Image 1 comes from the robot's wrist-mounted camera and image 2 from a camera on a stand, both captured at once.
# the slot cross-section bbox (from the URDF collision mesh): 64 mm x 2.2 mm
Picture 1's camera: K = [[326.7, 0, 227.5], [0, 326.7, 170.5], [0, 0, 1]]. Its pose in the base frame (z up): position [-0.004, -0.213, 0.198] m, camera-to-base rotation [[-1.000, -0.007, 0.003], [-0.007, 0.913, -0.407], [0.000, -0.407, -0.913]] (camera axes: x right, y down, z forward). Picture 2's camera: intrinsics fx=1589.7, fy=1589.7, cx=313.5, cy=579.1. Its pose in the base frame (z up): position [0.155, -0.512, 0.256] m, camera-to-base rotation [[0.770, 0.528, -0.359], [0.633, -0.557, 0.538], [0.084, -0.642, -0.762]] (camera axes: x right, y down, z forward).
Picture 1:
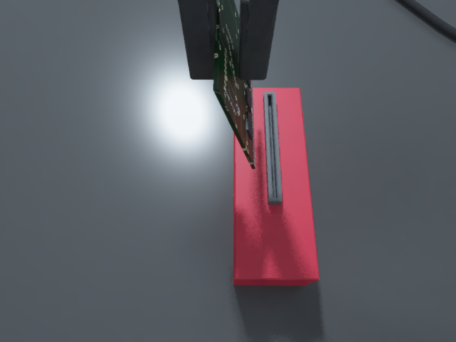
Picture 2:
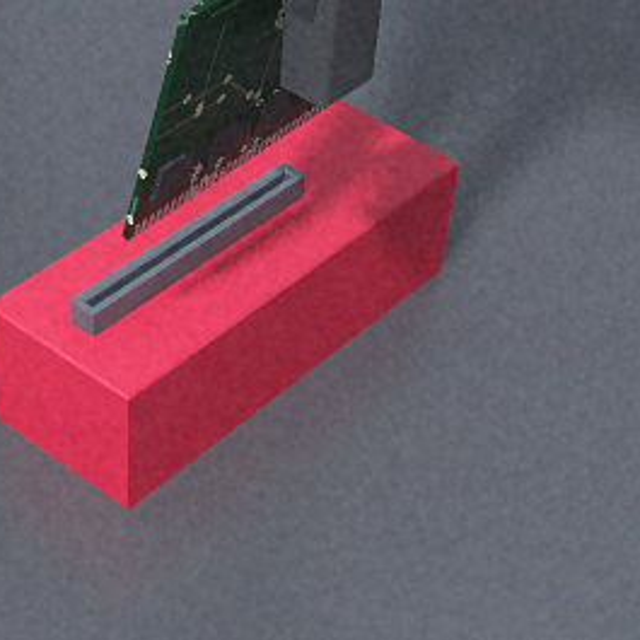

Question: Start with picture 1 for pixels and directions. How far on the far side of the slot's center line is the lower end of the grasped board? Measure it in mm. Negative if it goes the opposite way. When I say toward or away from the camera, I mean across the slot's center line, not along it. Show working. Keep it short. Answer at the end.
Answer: Picture 1: lower end at (251, 110), slot at (272, 142)
Picture 2: lower end at (234, 165), slot at (193, 234)
Let g be the gap along the axis, d the offset away from picture 1's camera, and s the offset to the right in picture 1
s ≈ -13.3 mm
In picture 1 it looks 12.6 mm out along the axis: 0.5 g + 0.86 d + 0.06 s = 12.6
In picture 2 it looks 13.8 mm out along the axis: 0.79 g - 0.38 d + 0.48 s = 13.8
Solving: g = 25.8 mm, d = 0.6 mm
Answer: +0.6

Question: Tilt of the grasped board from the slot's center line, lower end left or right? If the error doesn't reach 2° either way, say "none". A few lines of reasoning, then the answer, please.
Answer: Lower end at (251, 110)
50 mm back along its center line: (222, 28)
If it were straight, that would be at (261, 26)
The difference has a component of 38.9 px left
At about 2.86 px/mm, that's 38.9 / 2.86 = 13.6 mm
Its upper end leans asin(13.6 / 50) = 16° that way, so its lower end points right
Answer: Right
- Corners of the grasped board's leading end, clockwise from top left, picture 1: (248, 62), (251, 62), (255, 166), (252, 167)
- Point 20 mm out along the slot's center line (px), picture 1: (277, 122)
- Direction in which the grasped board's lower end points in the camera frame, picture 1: [0.27, 0.42, 0.87]
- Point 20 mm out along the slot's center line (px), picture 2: (196, 156)
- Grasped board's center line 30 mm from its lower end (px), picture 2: (272, 54)
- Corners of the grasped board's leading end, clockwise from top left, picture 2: (125, 233), (327, 99), (333, 103), (131, 239)
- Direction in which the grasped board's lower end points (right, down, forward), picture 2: [-0.27, 0.46, 0.84]
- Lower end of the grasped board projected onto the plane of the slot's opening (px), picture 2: (228, 268)
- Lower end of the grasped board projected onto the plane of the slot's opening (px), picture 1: (248, 137)
